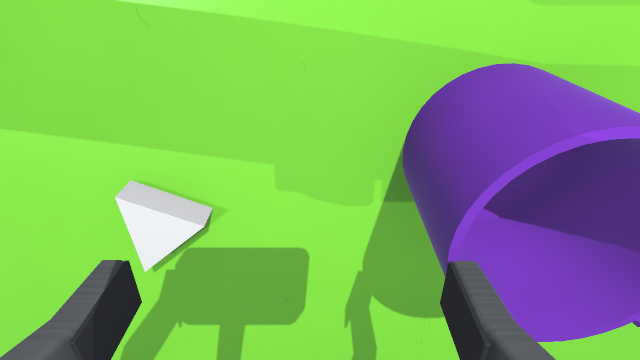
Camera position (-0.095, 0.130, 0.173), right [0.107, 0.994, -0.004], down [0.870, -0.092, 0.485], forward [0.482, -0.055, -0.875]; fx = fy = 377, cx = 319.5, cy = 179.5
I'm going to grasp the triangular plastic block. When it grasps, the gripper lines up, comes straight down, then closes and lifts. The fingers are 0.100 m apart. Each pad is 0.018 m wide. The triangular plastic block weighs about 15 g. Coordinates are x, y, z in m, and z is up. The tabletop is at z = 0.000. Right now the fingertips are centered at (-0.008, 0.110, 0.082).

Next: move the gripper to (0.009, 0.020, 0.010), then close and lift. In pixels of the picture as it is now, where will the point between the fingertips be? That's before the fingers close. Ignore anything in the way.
(135, 221)

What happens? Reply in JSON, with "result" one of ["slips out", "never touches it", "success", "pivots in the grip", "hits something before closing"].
{"result": "success"}
